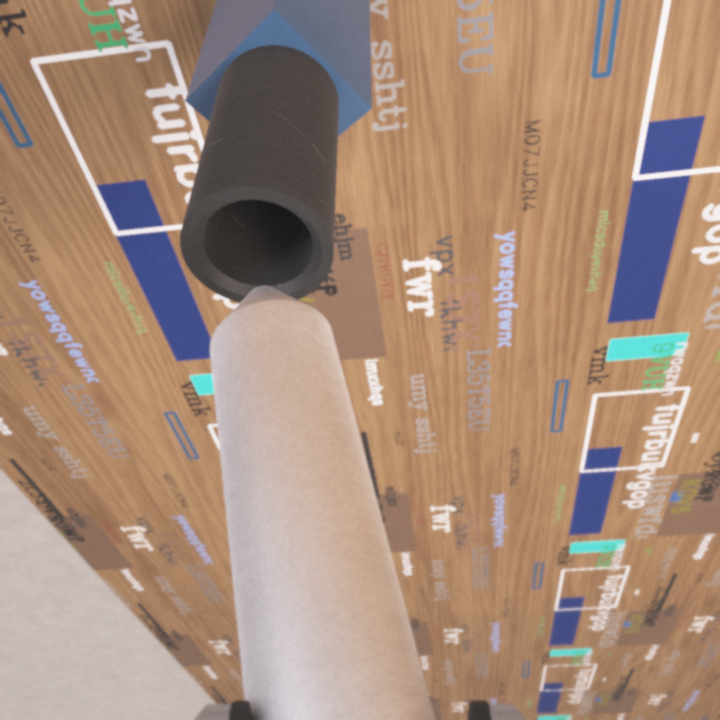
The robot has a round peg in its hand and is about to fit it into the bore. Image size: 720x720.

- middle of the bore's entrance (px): (257, 251)
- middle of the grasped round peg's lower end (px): (263, 297)
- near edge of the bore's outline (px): (263, 206)
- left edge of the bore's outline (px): (201, 242)
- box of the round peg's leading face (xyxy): [248, 285, 278, 308]
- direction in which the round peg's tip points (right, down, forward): [-0.21, -0.72, 0.66]
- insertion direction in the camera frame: [0.00, -0.75, 0.66]
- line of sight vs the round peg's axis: 42°
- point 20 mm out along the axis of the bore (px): (248, 315)
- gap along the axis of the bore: 19.7 mm
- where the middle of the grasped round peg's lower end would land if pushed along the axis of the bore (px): (271, 234)
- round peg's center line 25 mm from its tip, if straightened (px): (250, 395)

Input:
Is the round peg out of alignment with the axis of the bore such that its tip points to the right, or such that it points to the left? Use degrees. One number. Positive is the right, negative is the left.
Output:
-12

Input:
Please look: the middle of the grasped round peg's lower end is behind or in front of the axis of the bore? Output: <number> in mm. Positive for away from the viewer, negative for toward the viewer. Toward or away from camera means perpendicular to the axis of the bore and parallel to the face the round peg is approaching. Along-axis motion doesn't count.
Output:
-5.3

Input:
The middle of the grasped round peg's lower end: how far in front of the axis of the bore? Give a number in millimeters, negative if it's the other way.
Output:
5.3

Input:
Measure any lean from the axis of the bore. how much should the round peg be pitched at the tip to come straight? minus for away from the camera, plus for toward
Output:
+4°

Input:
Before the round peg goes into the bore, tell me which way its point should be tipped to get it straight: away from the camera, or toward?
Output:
Toward

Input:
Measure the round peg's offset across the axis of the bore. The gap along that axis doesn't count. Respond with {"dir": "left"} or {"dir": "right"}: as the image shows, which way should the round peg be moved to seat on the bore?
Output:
{"dir": "left"}

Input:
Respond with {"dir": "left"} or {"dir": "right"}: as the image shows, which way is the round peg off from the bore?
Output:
{"dir": "right"}
